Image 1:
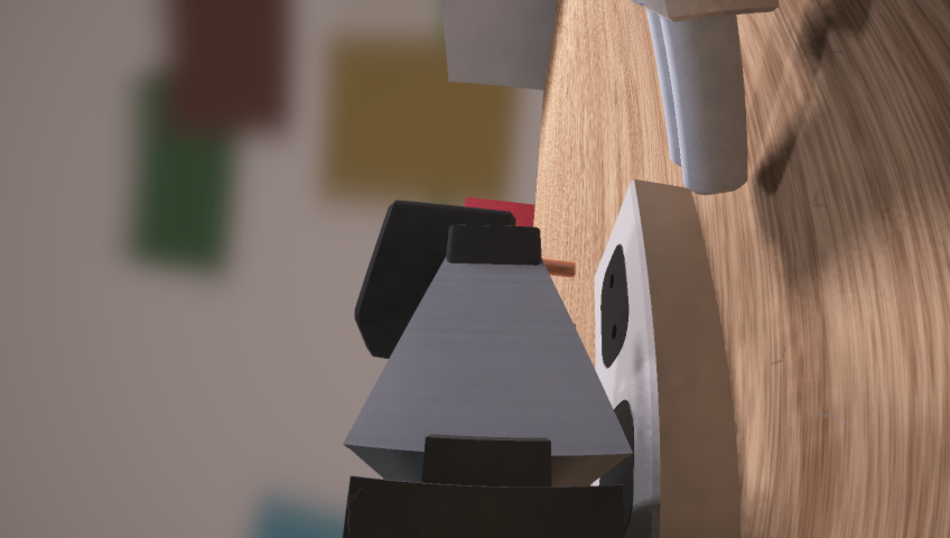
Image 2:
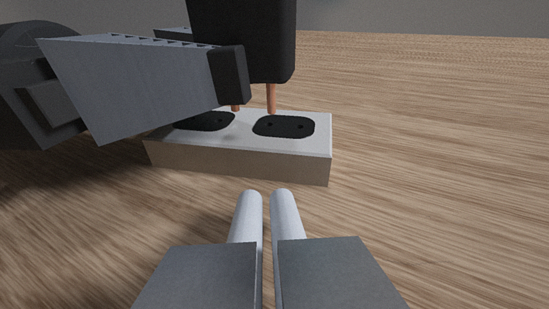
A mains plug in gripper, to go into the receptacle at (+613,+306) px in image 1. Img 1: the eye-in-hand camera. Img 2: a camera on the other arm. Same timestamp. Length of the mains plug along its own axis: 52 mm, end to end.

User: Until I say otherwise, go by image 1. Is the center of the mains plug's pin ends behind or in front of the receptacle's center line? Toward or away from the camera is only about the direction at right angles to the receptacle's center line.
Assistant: In front
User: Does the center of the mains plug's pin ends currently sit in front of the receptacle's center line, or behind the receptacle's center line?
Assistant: In front
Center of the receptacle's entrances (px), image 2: (283, 125)
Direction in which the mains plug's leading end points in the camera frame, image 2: [0.01, 0.82, 0.57]
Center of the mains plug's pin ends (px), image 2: (253, 112)
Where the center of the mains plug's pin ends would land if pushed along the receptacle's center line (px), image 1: (634, 305)
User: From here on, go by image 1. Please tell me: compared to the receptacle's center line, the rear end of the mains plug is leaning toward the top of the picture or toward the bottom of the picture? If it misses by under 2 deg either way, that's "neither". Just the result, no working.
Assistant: neither
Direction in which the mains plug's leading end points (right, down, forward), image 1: [0.99, 0.12, -0.06]
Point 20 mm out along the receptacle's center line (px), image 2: (283, 93)
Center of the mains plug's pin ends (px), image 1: (574, 299)
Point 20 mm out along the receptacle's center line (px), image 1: (551, 299)
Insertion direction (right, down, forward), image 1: [0.99, 0.12, -0.06]
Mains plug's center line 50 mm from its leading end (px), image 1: (386, 276)
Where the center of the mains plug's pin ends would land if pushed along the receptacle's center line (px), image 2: (255, 140)
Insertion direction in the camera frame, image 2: [0.01, 0.82, 0.57]
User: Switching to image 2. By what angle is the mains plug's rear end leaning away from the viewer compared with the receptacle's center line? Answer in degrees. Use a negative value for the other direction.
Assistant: 0.0
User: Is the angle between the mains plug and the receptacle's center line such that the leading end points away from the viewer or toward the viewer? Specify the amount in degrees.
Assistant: 0.0 deg
